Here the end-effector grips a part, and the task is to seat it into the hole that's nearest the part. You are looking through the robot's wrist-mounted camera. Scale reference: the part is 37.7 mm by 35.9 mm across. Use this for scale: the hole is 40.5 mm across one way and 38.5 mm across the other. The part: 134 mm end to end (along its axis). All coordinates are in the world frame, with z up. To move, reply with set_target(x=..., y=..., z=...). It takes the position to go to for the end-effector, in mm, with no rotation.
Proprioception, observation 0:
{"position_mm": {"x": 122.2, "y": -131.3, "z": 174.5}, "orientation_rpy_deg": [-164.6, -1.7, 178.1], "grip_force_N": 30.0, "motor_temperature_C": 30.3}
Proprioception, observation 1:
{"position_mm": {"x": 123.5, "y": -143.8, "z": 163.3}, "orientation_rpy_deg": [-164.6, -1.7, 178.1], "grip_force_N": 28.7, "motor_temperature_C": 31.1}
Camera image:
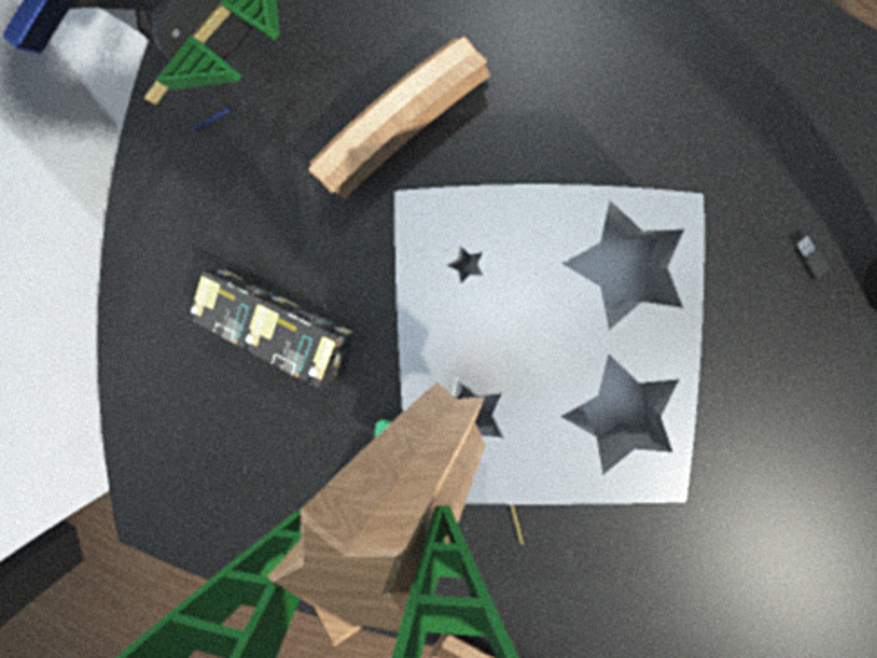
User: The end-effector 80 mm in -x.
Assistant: set_target(x=43.5, y=-143.8, z=163.3)

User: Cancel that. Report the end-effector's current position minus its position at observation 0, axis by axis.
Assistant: {"x": 1.3, "y": -12.5, "z": -11.2}

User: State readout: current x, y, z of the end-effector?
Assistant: {"x": 123.5, "y": -143.8, "z": 163.3}
